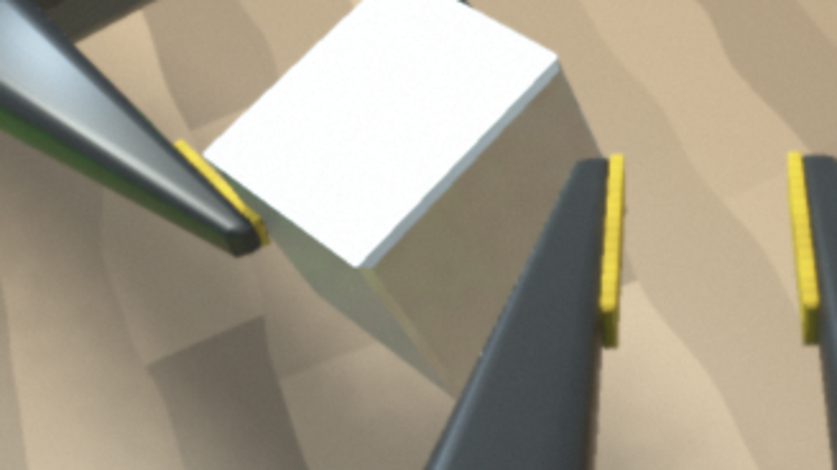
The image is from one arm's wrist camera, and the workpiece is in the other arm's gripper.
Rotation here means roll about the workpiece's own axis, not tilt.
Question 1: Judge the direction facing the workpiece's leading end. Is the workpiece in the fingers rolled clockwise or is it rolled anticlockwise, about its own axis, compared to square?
Anticlockwise
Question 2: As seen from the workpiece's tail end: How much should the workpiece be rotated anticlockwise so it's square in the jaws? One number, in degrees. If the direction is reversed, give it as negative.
12
